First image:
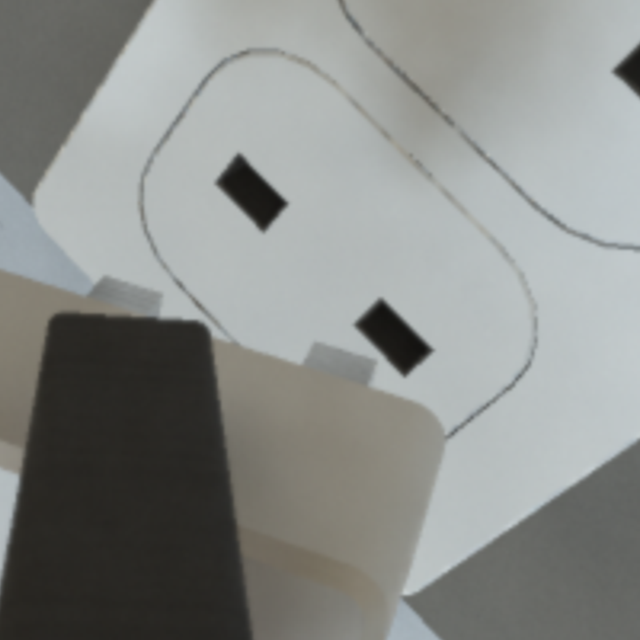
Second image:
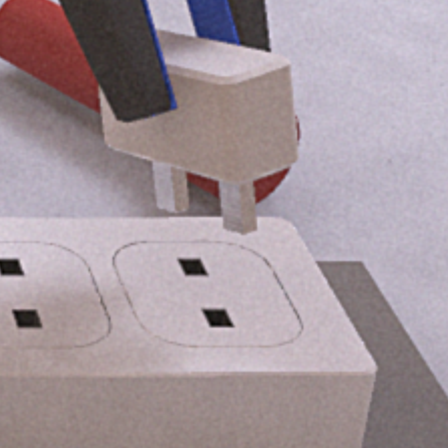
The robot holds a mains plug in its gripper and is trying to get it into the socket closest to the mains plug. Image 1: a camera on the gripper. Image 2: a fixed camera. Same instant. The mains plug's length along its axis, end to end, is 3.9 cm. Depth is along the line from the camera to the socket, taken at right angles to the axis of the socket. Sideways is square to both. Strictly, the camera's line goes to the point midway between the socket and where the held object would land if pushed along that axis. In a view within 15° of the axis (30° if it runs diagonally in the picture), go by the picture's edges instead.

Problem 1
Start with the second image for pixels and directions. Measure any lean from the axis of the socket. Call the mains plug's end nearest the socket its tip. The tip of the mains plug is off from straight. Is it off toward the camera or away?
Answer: toward
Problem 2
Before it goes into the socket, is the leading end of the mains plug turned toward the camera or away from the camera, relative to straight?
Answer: toward
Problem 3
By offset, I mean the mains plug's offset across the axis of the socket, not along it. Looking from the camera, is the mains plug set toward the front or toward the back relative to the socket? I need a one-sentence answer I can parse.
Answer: It is set toward the front.
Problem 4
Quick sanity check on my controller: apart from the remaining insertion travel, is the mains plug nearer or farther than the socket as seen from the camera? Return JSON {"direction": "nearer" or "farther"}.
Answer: {"direction": "nearer"}
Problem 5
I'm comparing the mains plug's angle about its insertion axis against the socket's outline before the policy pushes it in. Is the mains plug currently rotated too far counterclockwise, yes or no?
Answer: Yes.
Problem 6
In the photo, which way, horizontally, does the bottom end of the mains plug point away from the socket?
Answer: Right
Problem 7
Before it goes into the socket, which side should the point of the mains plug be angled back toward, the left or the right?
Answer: It should be angled back toward the left.
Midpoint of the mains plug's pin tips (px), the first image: (236,331)
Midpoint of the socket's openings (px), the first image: (321,264)
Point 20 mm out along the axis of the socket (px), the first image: (219,349)
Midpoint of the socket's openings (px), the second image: (205,291)
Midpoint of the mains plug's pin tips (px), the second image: (206,219)
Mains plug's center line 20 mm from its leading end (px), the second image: (197,134)
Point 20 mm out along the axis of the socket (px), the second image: (216,214)
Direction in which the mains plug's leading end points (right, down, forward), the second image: [0.16, 0.95, 0.27]
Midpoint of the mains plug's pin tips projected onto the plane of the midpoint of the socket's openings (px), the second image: (195,292)
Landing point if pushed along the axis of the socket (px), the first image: (331,252)
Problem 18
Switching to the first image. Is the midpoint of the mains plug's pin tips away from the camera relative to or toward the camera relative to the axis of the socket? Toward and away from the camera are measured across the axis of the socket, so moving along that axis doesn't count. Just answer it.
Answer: Toward
